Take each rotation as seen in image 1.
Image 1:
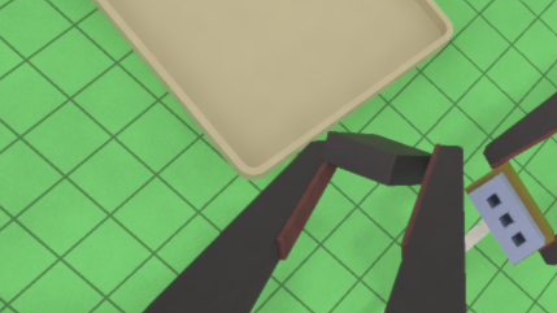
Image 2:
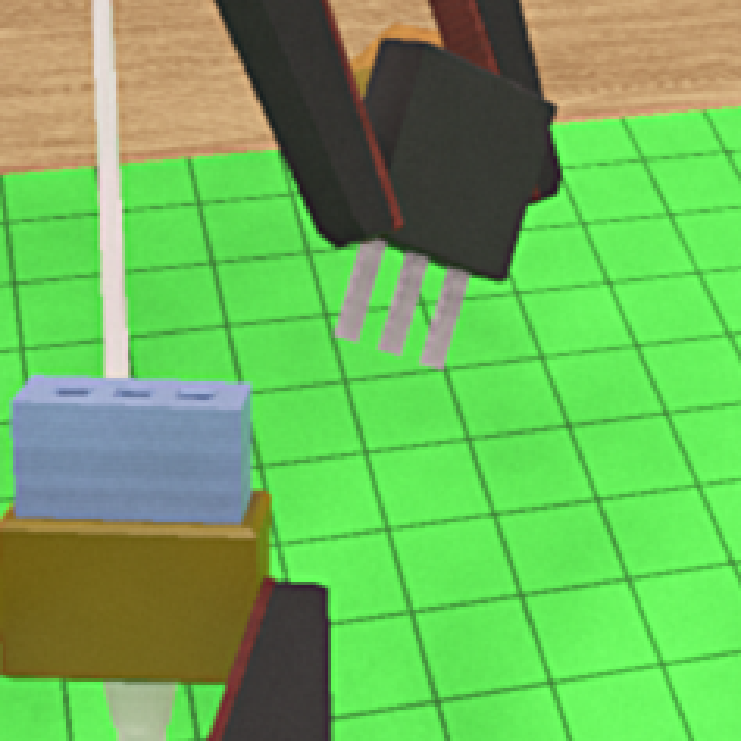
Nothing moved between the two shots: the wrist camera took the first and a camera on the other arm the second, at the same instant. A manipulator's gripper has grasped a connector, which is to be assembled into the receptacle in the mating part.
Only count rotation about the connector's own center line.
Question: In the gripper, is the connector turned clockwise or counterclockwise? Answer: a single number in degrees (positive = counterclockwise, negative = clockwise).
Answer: -15
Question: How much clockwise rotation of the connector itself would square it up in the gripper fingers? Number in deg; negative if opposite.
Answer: -15
